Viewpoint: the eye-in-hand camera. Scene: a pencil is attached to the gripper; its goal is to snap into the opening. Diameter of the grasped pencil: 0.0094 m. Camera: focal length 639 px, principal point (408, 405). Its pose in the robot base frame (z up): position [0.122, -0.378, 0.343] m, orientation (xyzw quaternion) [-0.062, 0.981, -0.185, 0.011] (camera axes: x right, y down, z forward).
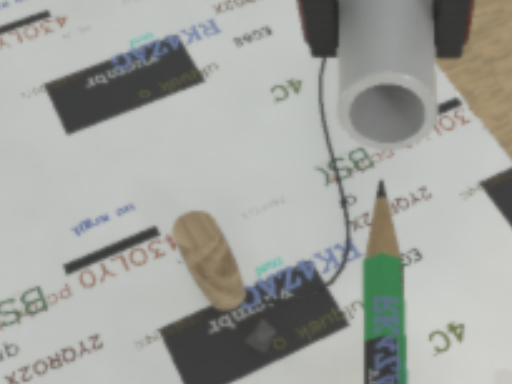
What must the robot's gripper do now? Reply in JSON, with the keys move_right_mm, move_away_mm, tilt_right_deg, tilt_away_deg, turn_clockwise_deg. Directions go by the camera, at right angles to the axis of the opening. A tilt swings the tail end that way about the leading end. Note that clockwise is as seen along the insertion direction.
{"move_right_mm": 1.6, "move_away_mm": -0.4, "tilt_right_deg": -1, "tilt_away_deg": 1, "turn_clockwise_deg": 0}

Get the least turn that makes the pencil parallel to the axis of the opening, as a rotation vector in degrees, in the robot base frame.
[-1, 0, -1]

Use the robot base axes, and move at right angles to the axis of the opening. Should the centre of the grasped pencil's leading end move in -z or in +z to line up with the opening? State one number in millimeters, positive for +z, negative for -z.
0.4

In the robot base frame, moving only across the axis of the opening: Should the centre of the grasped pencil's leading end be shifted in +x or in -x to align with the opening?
-x
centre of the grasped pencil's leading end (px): (381, 181)
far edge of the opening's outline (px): (387, 143)
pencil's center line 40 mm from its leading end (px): (385, 347)
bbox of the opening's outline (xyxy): [349, 84, 425, 143]
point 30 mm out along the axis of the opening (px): (389, 226)
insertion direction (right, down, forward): [-0.02, -0.94, 0.34]

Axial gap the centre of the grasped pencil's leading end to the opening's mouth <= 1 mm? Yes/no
no
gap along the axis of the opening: 17.9 mm
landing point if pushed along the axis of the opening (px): (380, 116)
